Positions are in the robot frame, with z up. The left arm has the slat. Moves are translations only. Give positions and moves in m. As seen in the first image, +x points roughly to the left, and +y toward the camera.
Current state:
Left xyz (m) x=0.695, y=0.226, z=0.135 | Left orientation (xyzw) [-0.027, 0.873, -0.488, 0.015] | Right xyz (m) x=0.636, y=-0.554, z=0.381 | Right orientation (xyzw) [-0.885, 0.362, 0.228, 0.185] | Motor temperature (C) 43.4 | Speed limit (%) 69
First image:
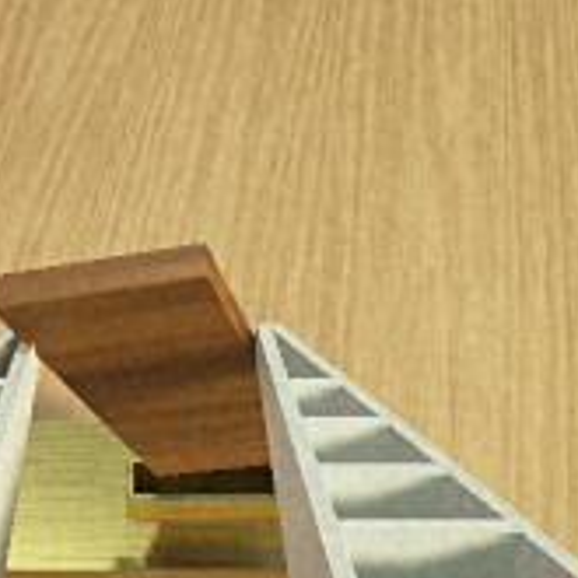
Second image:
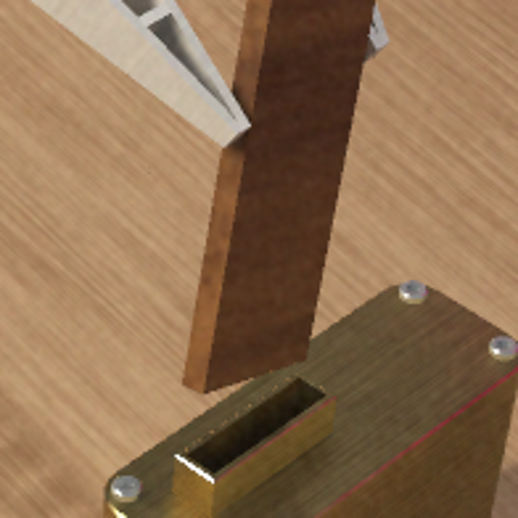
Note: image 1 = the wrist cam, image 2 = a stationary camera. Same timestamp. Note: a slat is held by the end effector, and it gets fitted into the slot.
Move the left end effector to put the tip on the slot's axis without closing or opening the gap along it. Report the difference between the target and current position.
x=0.003, y=-0.002, z=0.000
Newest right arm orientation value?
[-0.885, 0.362, 0.228, 0.185]
